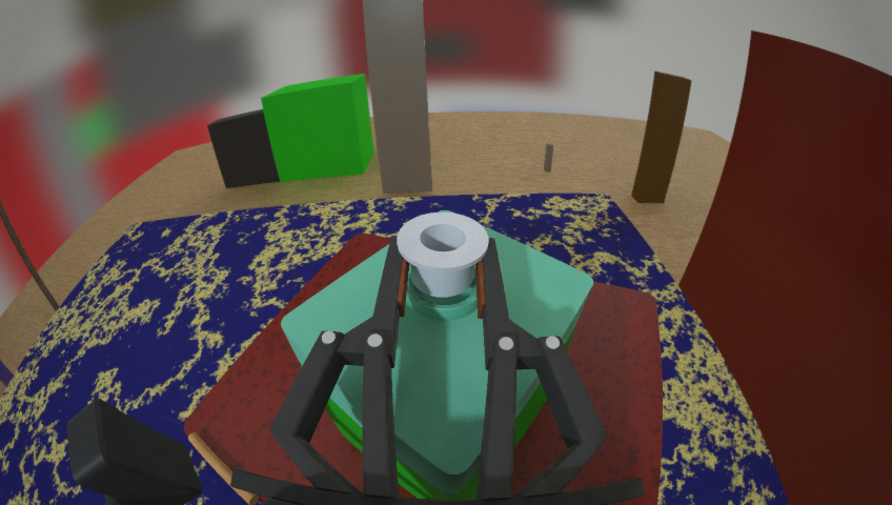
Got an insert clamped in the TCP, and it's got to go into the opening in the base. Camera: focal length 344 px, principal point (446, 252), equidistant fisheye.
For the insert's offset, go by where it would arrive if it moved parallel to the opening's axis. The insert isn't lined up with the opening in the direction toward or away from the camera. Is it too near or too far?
Too near
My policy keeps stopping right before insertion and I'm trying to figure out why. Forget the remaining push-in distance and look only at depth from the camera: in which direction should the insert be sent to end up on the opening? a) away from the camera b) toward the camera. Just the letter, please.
a
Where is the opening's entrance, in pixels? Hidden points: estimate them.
(444, 278)
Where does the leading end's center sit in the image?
(442, 274)
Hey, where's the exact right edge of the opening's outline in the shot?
(475, 279)
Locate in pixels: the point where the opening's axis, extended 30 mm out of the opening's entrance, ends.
(446, 222)
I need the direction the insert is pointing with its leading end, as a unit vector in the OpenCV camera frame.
[-0.02, 0.77, 0.64]
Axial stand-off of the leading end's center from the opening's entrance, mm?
3.6 mm
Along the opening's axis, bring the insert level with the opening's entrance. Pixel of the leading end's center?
(442, 280)
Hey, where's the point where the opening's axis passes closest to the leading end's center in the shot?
(444, 272)
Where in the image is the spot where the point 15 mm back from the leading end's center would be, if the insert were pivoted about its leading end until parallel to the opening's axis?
(442, 247)
